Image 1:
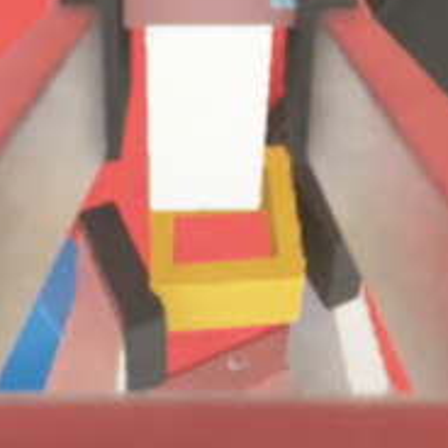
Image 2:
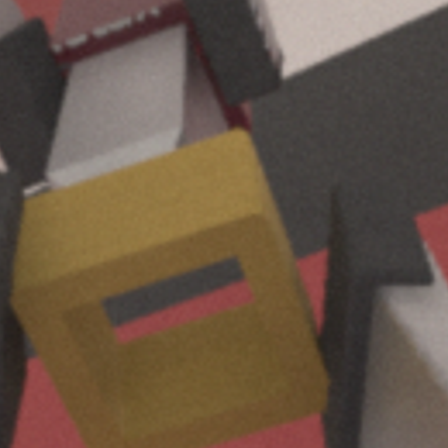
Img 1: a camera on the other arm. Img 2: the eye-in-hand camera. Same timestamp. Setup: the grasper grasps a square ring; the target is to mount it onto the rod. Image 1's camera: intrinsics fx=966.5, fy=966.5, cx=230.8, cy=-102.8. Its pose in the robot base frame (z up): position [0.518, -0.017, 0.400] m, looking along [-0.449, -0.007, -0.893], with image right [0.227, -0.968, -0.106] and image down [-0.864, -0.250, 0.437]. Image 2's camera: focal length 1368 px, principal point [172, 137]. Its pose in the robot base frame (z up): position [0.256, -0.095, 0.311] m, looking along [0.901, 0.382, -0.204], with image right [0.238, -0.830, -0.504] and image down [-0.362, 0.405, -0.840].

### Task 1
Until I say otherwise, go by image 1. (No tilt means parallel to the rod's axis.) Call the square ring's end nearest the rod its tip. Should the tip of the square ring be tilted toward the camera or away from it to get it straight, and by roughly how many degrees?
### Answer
Away from the camera, 9°

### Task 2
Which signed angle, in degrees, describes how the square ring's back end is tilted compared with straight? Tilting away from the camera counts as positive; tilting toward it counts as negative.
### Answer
+9°

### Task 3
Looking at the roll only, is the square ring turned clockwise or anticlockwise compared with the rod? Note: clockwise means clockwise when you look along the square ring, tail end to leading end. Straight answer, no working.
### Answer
Clockwise

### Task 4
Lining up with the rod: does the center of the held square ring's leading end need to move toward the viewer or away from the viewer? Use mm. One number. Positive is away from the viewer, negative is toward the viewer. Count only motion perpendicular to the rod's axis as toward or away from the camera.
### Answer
-0.9

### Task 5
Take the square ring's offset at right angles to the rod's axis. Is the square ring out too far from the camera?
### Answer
Yes

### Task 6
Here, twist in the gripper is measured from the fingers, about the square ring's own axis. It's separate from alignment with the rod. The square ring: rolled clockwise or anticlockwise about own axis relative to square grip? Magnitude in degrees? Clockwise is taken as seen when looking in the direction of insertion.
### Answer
21° anticlockwise
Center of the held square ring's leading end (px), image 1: [222, 212]
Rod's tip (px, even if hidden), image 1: [203, 174]
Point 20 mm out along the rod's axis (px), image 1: [201, 247]
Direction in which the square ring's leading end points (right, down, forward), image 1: [0.01, -0.74, -0.67]
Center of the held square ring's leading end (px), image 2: [168, 258]
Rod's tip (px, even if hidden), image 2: [140, 220]
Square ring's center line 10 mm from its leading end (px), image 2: [174, 312]
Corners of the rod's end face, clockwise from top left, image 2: [66, 190], [172, 152], [213, 249], [109, 284]
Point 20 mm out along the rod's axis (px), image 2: [133, 302]
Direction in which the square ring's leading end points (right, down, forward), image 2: [-0.06, -0.50, 0.86]
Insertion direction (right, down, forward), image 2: [0.02, -0.39, 0.92]
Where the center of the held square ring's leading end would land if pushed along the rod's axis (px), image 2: [170, 215]
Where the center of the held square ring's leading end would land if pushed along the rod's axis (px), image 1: [224, 171]
